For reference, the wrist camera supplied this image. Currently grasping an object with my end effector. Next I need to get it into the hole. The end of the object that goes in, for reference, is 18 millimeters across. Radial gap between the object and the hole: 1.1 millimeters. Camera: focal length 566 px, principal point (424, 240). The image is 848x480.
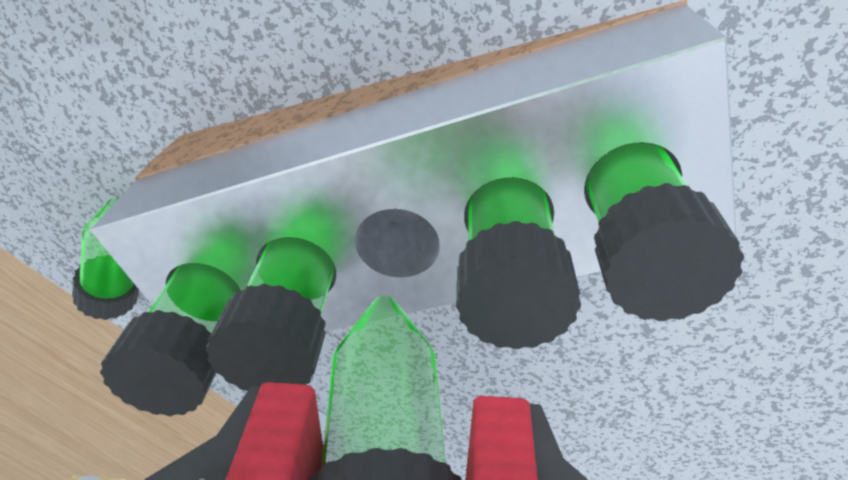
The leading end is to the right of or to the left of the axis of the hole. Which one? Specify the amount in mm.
Left, 0.5 mm

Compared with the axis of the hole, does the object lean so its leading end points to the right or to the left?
Left

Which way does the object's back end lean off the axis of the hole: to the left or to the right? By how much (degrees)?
Right, 6°

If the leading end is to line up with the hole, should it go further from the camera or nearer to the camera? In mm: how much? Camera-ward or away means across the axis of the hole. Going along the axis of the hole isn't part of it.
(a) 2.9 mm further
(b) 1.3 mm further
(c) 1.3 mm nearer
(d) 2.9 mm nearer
a

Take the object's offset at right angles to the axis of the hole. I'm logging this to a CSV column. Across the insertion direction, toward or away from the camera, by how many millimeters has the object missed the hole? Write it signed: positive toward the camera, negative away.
2.9

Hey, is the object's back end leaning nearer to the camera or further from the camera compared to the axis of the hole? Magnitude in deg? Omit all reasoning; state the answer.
Nearer, 4°

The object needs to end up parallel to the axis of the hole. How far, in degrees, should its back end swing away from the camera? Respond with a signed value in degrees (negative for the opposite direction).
4
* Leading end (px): (384, 304)
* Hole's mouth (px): (397, 244)
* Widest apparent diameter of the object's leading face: 23 px
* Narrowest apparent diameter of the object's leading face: 17 px
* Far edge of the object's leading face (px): (383, 312)
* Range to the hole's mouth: 13.4 cm
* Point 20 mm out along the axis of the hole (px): (387, 301)
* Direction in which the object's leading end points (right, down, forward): [-0.06, -0.54, 0.84]
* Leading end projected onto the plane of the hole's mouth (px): (396, 234)
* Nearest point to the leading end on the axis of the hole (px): (385, 315)
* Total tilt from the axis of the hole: 7°
